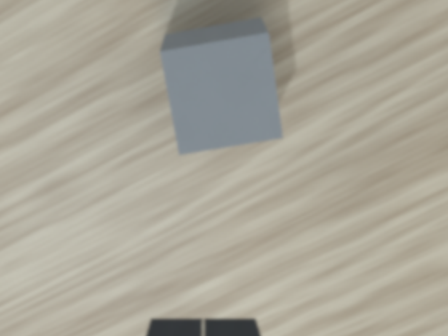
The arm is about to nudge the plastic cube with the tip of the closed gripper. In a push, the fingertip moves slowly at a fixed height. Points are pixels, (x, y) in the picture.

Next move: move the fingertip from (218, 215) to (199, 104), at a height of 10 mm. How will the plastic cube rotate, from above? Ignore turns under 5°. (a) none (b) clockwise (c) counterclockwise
b
